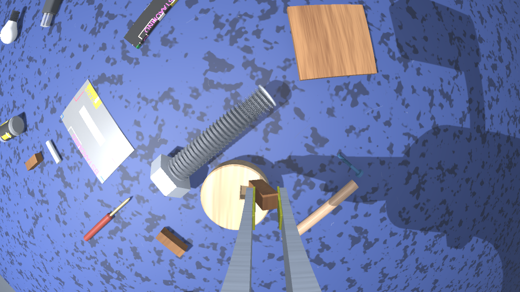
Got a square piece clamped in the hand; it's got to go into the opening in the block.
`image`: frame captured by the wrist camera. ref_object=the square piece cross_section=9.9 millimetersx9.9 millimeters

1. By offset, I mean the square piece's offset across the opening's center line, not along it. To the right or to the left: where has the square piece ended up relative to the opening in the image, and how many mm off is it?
To the right, 5 mm
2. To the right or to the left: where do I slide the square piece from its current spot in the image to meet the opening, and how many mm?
To the left, 5 mm
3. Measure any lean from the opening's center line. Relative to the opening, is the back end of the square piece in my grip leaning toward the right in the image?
Yes
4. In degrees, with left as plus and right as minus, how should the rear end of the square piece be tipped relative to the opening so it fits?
+19°
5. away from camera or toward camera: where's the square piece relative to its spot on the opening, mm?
toward camera, 9 mm
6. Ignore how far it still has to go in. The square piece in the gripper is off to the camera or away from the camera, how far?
To the camera, 9 mm.
